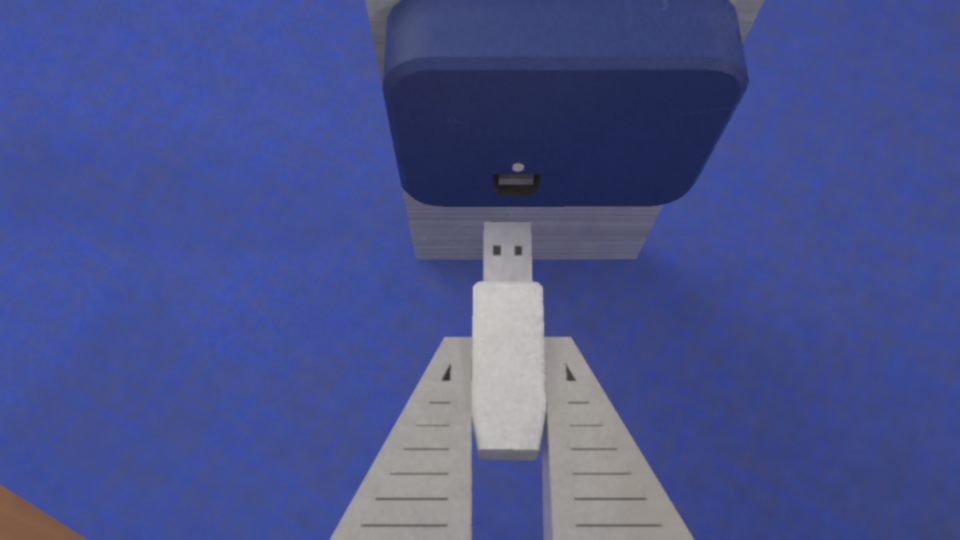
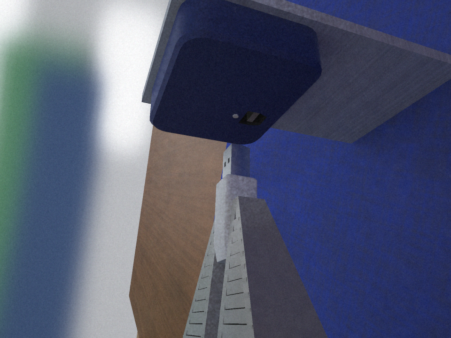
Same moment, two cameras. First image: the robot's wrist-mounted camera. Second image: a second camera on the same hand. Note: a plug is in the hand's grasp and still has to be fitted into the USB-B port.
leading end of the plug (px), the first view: [506, 230]
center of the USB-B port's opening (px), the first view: [516, 185]
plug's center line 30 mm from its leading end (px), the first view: [507, 399]
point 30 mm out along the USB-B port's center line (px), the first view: [519, 338]
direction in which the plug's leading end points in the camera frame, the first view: [0.01, -0.91, 0.42]
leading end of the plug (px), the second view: [237, 149]
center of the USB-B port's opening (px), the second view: [253, 119]
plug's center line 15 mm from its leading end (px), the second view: [236, 189]
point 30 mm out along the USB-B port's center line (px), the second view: [255, 197]
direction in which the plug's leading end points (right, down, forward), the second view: [0.03, -0.92, 0.39]
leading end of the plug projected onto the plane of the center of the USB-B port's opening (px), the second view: [236, 119]
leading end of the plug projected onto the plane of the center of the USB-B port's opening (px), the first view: [505, 170]

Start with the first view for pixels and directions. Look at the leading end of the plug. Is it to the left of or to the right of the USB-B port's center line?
left

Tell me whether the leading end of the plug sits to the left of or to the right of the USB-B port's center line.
left

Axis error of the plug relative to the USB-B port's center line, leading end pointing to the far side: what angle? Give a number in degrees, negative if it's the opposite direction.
2

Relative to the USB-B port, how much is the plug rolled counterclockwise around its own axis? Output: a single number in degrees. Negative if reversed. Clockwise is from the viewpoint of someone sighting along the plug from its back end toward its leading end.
0

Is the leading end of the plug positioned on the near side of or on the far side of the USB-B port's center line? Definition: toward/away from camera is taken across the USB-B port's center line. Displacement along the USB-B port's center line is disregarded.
near side

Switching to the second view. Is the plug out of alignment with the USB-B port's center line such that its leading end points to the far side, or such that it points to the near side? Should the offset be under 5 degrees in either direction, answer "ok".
ok
